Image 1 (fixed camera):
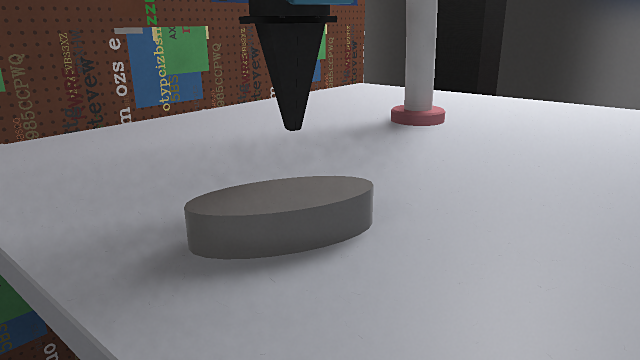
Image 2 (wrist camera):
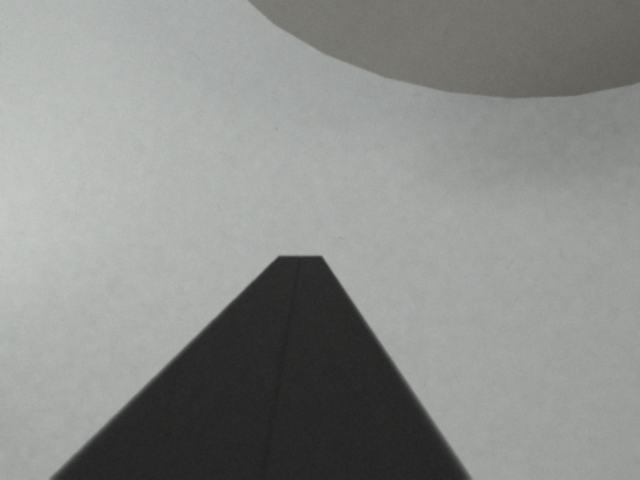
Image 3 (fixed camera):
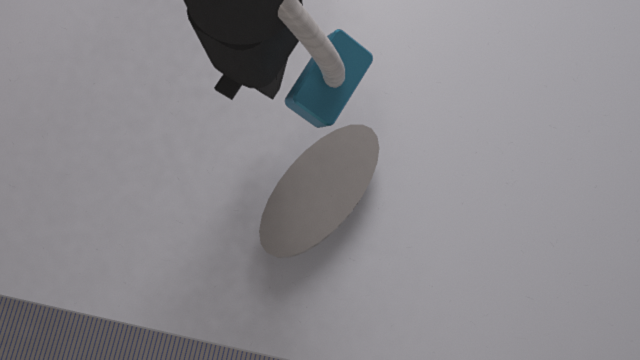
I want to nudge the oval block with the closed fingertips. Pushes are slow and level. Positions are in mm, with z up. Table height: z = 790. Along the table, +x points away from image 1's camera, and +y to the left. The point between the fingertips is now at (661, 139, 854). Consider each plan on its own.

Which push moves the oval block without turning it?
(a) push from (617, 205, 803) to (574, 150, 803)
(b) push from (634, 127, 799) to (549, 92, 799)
(a)

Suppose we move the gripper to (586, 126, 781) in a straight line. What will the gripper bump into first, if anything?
The oval block

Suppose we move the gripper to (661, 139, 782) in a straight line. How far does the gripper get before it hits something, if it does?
About 64 mm
